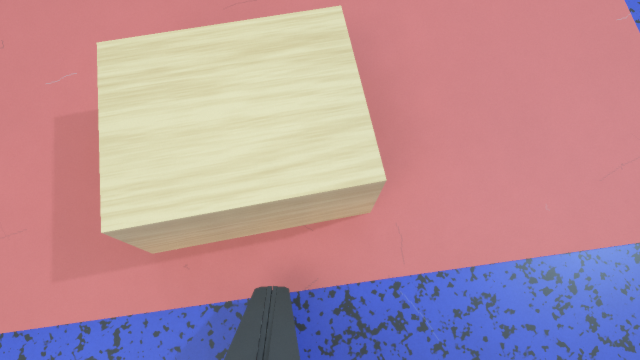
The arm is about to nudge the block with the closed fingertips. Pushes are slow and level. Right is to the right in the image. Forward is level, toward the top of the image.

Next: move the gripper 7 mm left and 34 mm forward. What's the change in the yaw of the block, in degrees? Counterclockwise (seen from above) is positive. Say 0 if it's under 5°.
0

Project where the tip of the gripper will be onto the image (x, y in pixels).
(251, 173)

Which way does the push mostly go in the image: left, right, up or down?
up
